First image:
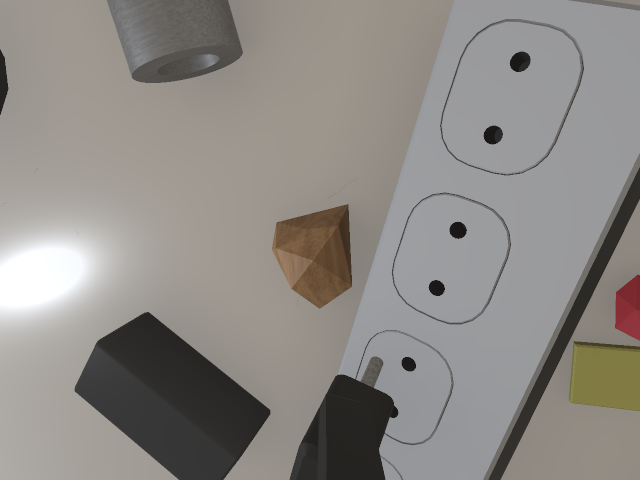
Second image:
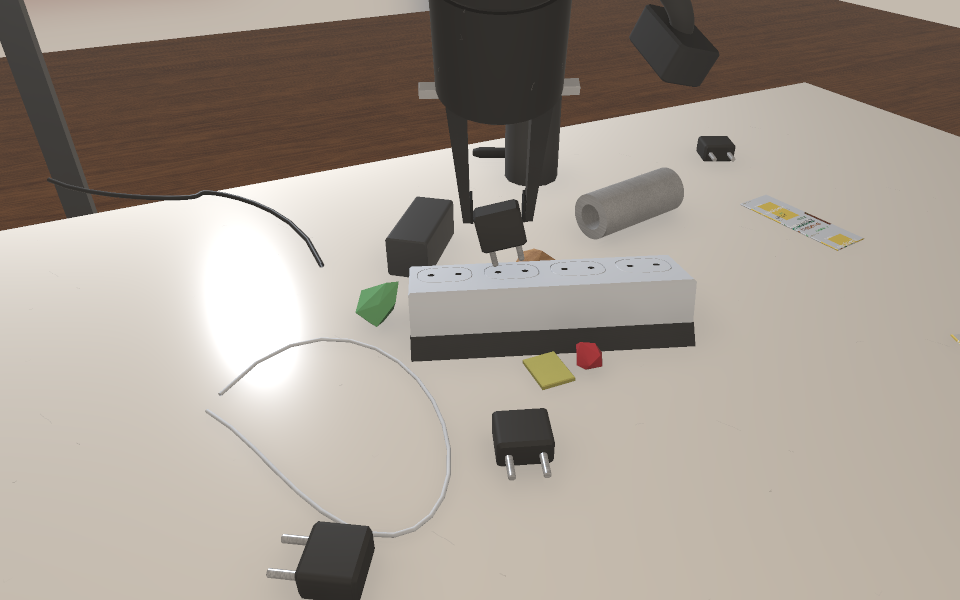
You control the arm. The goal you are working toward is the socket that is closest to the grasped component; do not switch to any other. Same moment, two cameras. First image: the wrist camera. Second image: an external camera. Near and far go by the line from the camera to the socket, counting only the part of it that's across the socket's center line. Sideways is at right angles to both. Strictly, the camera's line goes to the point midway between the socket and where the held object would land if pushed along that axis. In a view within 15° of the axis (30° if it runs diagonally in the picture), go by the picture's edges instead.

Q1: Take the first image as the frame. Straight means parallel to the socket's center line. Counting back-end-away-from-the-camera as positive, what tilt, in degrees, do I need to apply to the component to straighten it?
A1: -9 degrees
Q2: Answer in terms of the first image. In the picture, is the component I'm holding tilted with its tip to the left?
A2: Yes
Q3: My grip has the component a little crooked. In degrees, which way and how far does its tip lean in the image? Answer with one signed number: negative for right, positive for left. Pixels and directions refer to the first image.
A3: 15°
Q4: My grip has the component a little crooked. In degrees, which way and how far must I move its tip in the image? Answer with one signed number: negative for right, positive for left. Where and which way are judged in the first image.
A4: -15°
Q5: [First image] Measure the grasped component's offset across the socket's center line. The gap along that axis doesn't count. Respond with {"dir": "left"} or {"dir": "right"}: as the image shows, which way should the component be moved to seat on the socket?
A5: {"dir": "right"}
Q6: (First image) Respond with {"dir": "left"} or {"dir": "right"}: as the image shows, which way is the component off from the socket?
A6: {"dir": "left"}
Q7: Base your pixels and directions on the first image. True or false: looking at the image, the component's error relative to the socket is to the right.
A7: False
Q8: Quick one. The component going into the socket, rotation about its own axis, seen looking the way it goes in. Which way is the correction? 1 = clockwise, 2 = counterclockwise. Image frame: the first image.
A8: 2
